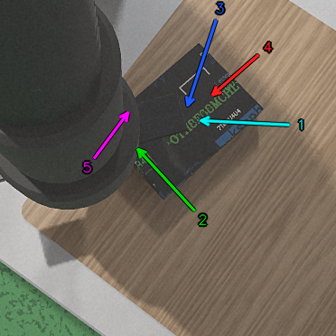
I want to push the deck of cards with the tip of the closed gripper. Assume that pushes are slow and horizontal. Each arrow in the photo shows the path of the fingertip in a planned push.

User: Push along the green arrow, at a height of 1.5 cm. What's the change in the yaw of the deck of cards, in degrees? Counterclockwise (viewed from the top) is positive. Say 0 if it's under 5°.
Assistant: -39
